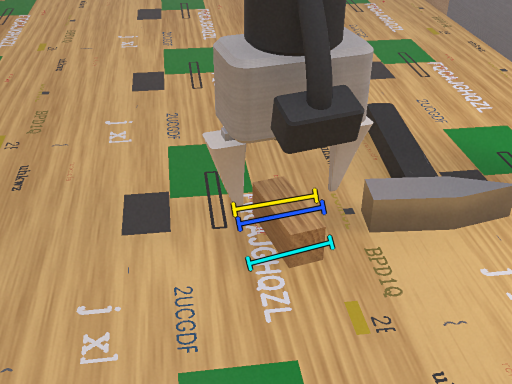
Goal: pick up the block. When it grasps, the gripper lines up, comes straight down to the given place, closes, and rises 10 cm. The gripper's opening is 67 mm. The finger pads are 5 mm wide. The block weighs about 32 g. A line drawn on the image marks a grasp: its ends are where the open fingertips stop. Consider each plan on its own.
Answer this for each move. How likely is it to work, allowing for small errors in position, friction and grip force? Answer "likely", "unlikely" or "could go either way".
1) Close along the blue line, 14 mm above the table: likely
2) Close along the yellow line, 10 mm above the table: likely
